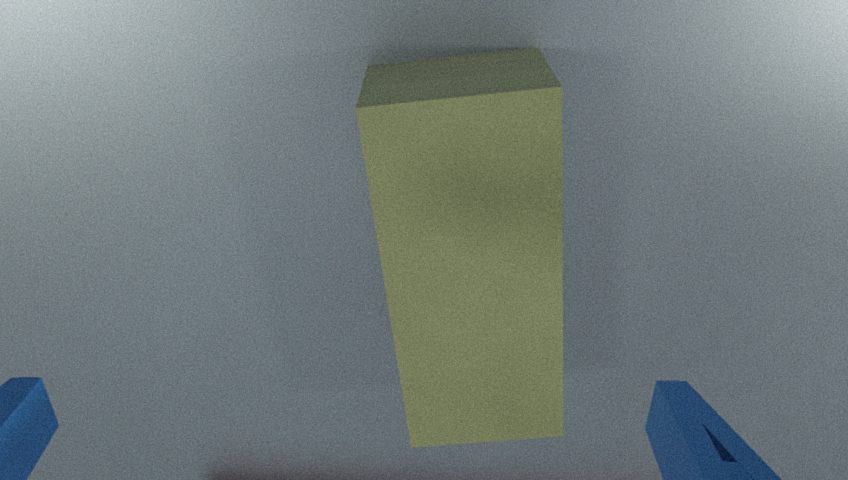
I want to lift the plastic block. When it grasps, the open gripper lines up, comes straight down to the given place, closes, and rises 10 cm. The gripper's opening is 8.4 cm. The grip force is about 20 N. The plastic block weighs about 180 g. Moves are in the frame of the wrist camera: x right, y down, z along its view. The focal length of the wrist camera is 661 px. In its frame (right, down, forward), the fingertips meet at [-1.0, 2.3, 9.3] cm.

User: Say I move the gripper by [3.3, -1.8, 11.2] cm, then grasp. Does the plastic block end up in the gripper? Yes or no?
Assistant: Yes
